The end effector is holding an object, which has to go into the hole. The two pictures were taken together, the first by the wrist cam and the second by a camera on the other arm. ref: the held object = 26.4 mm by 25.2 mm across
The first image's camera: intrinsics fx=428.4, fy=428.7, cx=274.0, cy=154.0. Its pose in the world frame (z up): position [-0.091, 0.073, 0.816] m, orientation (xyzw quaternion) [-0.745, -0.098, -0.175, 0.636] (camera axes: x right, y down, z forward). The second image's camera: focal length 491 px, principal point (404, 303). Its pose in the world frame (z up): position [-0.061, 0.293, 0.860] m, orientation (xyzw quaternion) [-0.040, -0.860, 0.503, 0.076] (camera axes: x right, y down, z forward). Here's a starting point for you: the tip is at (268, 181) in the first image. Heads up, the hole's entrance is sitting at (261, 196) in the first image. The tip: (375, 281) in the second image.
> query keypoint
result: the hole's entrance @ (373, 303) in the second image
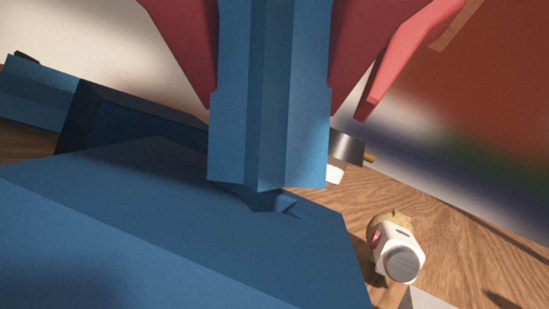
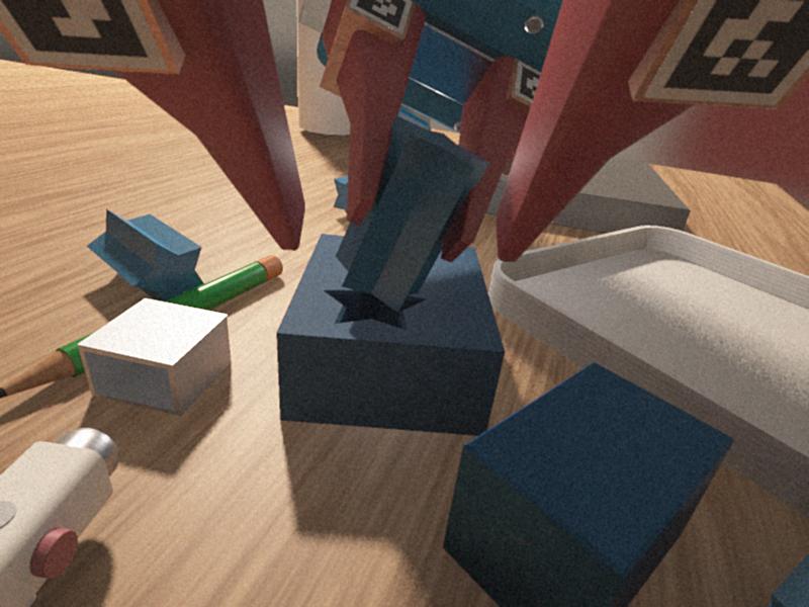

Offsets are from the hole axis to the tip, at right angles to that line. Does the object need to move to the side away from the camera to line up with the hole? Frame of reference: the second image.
No

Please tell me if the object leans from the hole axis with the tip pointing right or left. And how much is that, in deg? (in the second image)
Left, 20 degrees

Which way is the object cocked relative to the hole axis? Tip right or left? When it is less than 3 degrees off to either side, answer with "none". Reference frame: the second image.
Left

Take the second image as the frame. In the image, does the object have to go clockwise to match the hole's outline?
No.

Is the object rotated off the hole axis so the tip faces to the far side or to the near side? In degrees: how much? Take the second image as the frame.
Far side, 1 degree
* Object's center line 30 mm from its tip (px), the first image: (274, 48)
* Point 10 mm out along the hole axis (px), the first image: (277, 158)
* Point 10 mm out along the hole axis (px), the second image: (376, 270)
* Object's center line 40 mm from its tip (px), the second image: (439, 150)
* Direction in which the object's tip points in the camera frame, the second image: [-0.42, 0.79, 0.45]
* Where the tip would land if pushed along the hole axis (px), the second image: (374, 296)
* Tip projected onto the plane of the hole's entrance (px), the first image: (260, 199)
